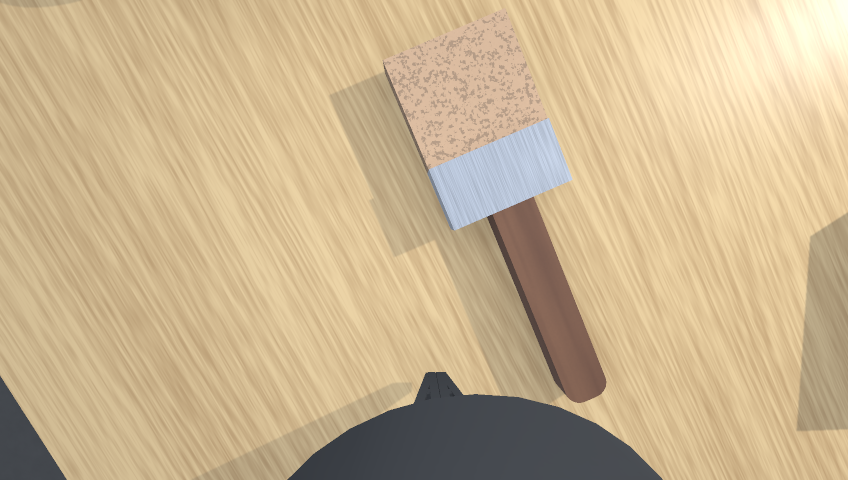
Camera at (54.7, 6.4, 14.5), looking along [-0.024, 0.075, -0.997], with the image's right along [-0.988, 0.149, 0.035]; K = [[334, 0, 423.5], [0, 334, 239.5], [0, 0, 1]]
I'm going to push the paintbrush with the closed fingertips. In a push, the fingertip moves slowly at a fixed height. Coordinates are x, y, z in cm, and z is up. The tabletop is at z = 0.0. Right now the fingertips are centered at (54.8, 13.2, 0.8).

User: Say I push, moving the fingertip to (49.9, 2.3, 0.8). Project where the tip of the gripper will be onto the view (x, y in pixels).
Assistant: (515, 98)

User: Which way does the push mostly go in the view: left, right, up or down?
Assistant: up

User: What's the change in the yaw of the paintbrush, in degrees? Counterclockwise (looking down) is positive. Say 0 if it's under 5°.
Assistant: -18
